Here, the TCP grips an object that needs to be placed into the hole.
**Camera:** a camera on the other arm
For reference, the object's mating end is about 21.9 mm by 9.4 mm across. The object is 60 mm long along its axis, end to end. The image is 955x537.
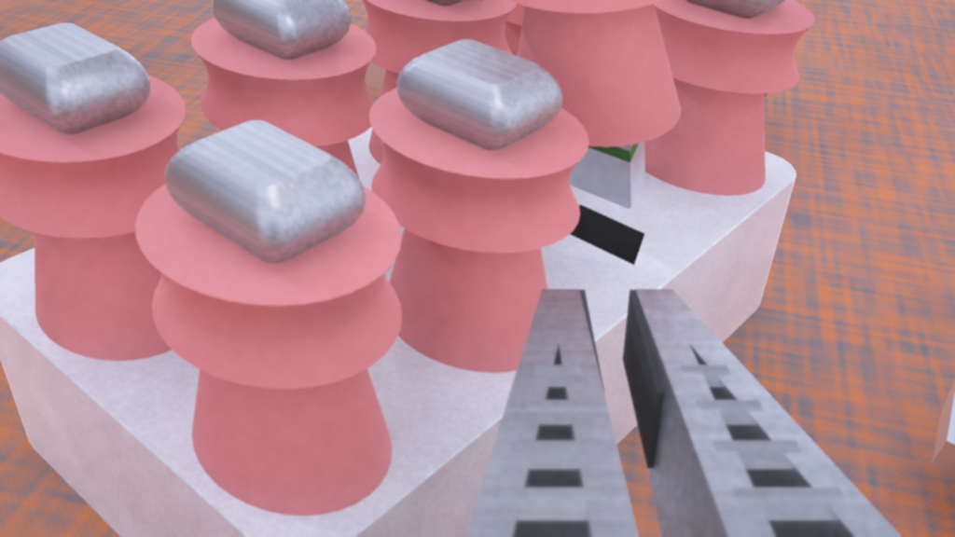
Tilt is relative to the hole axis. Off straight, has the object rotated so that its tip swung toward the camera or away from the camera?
Away from the camera
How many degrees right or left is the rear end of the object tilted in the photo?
9° left.
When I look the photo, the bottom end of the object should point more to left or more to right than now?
left
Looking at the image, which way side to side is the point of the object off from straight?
Right
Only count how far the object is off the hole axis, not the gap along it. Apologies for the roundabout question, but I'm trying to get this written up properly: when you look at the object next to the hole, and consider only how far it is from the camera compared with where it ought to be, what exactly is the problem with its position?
It's too close to the camera
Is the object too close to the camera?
Yes.
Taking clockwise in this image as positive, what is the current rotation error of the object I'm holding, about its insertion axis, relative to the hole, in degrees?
+3°
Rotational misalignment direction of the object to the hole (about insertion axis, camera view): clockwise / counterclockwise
clockwise
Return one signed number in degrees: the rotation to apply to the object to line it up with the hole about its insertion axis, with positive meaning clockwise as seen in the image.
-3
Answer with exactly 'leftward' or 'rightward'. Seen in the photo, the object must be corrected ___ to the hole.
rightward
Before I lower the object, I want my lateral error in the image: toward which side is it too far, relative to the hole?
The left.
